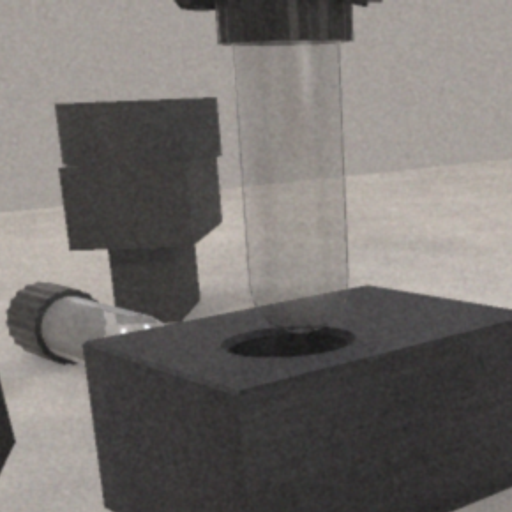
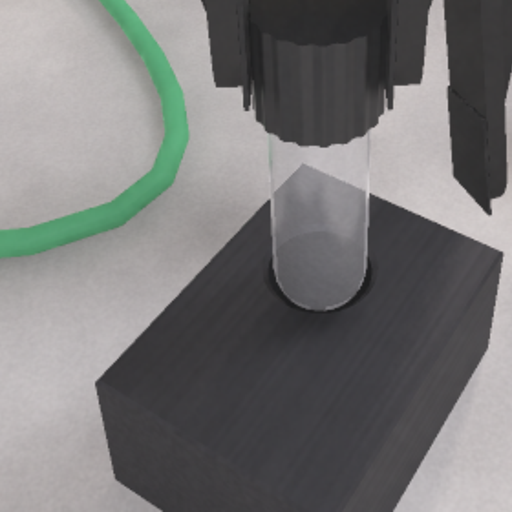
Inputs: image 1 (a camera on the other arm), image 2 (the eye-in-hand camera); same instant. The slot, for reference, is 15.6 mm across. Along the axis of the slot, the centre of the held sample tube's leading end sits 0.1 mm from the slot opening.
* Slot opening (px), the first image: (288, 340)
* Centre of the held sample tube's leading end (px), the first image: (301, 331)
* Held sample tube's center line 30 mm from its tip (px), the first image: (288, 92)
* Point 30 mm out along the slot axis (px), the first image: (271, 94)
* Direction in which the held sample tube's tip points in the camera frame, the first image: [0.03, 0.95, 0.31]
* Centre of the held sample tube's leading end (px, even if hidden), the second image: (320, 292)
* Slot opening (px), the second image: (320, 266)
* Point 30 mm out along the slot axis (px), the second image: (321, 112)
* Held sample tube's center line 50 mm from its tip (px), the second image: (317, 7)
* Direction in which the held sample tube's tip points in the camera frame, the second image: [0.00, 0.82, 0.57]
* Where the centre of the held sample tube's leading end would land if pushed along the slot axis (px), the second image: (320, 293)
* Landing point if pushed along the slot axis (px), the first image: (301, 331)

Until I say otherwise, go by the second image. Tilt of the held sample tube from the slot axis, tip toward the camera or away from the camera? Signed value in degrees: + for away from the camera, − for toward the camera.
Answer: 0

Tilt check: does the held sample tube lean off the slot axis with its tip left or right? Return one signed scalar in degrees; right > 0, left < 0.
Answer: 1

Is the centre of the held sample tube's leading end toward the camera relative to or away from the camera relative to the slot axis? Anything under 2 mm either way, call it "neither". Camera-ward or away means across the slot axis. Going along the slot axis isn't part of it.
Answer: Toward

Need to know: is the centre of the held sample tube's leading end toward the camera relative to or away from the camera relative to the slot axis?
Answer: Toward

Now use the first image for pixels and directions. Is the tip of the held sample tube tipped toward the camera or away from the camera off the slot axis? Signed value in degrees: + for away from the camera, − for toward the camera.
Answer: 0
